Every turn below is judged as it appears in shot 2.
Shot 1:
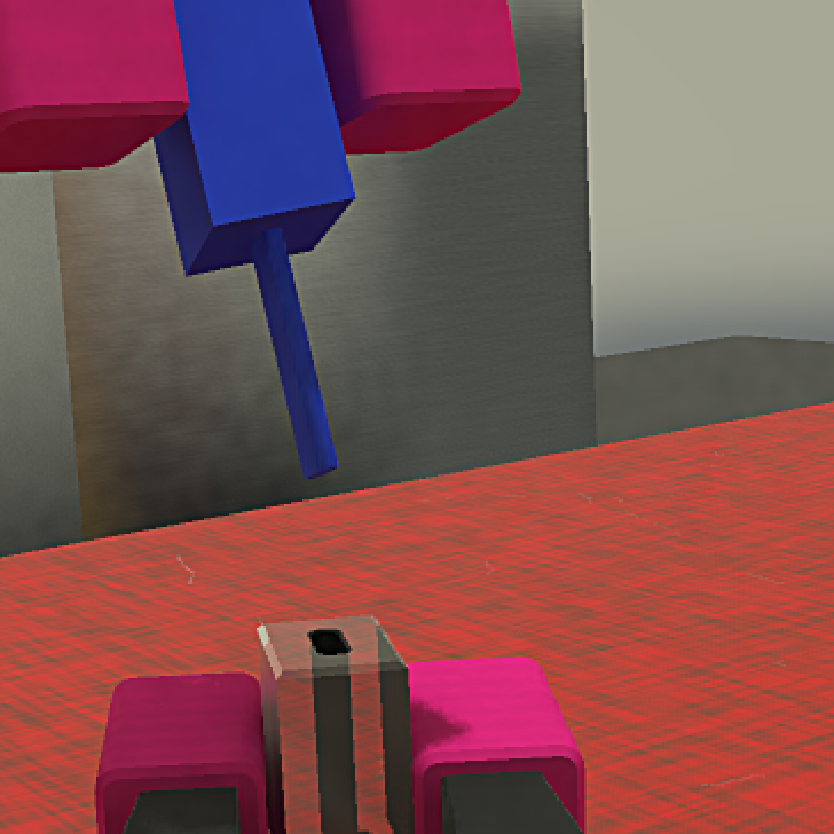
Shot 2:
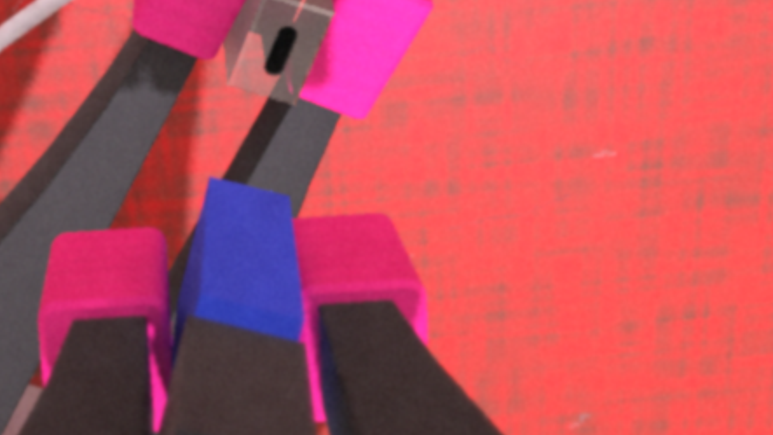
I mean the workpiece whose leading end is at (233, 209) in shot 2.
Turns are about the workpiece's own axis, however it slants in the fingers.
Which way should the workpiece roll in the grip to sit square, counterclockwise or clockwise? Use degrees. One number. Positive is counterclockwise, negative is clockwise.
17
